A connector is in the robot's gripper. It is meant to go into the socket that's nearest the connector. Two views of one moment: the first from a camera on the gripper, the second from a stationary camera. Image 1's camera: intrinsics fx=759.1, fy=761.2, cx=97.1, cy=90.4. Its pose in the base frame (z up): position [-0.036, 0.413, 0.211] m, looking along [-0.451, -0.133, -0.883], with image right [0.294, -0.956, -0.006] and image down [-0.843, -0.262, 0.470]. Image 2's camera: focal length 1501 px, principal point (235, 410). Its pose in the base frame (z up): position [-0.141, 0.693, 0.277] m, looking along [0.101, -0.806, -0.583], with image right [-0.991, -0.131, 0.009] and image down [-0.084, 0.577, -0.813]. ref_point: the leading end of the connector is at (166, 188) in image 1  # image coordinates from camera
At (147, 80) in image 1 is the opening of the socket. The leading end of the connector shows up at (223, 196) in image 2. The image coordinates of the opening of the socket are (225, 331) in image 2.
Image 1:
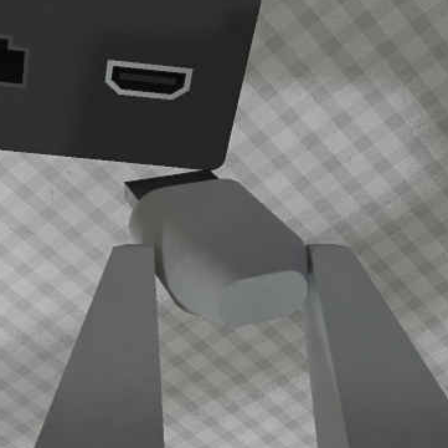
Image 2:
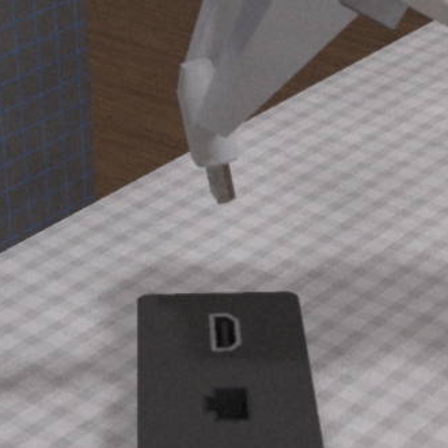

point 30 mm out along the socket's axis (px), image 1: (157, 165)
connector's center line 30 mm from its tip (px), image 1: (258, 293)
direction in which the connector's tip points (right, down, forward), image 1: [-0.28, -0.30, 0.91]
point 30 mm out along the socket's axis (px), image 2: (225, 224)
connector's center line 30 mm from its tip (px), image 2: (196, 68)
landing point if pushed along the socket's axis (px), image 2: (223, 330)
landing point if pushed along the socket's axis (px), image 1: (152, 79)
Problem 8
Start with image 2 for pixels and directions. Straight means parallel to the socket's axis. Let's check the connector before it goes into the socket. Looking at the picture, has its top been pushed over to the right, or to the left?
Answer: Left
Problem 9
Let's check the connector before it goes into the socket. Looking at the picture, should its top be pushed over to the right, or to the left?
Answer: Right
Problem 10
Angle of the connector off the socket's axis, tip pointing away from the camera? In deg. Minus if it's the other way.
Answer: -15
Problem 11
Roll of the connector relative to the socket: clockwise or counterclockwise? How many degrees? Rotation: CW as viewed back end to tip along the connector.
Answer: counterclockwise, 6 degrees
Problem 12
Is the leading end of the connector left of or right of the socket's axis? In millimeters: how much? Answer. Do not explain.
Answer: left, 0.5 mm
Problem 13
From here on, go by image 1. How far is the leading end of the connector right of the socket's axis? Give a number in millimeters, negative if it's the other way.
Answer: 1.0
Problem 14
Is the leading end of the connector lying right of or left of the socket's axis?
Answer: right
